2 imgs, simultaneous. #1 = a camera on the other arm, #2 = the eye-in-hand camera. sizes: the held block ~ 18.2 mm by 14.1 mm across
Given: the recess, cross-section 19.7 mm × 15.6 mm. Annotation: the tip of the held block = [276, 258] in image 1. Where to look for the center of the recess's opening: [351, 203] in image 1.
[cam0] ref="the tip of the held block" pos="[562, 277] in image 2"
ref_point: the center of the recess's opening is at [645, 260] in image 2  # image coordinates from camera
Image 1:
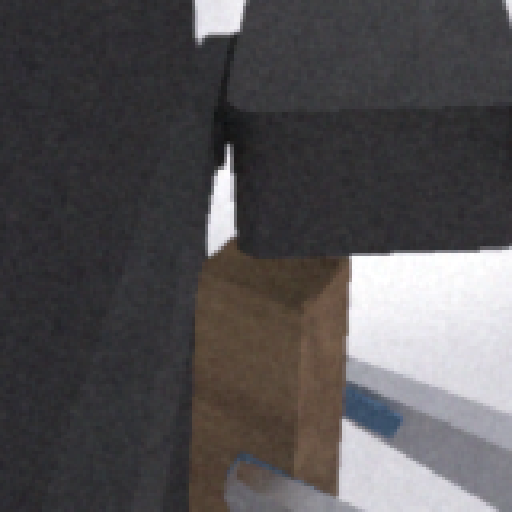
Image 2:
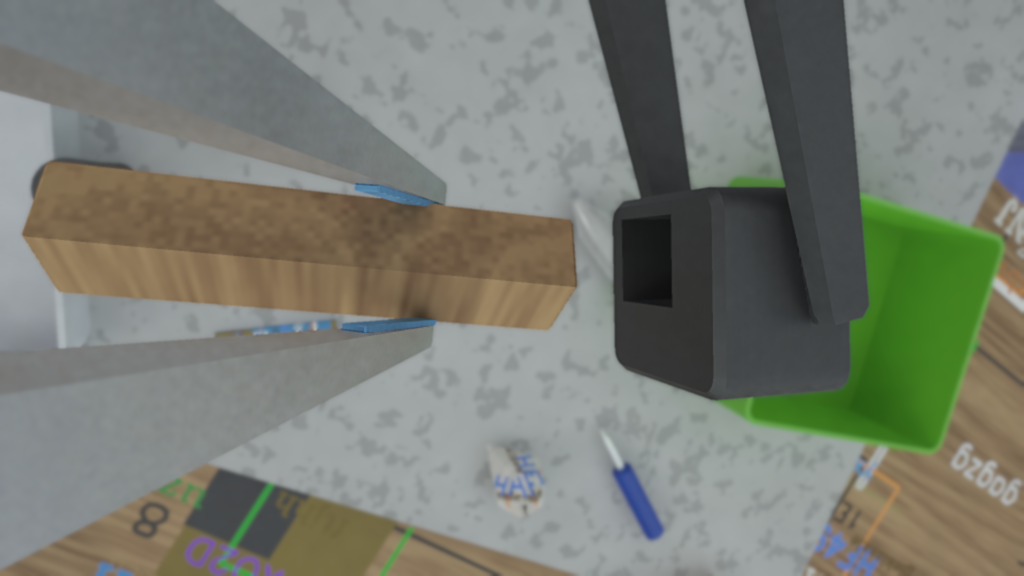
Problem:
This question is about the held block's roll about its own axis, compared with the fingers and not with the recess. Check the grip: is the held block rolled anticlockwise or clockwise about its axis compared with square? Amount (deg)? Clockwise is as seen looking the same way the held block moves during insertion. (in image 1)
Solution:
anticlockwise, 30°
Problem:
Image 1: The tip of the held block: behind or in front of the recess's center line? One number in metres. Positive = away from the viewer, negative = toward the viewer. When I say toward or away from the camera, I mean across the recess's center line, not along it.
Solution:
0.0035
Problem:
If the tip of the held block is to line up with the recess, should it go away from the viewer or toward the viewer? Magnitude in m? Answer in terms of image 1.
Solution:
toward, 0.0035 m
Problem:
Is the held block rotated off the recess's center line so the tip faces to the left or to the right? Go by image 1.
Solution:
right
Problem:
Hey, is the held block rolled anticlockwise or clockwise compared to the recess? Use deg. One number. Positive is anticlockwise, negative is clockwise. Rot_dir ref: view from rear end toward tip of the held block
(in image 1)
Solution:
30
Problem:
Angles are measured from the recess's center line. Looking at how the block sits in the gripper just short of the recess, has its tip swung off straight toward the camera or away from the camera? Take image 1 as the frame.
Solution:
Its tip has swung 7° away from the camera.
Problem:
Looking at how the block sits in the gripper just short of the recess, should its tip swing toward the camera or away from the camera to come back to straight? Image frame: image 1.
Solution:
Its tip should swing 7° toward the camera.
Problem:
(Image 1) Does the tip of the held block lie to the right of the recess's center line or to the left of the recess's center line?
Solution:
left
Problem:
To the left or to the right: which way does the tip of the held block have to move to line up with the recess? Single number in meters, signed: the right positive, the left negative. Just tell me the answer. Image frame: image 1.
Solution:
0.0112
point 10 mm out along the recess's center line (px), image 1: [352, 261]
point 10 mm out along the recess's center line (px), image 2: [593, 262]
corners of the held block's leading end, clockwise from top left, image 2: [573, 224], [577, 286], [551, 326], [548, 269]
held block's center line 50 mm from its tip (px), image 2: [287, 251]
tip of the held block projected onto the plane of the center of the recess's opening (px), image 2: [619, 275]
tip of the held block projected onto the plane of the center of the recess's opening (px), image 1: [273, 191]
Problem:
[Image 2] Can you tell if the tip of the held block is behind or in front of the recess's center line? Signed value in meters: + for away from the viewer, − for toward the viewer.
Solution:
0.0114
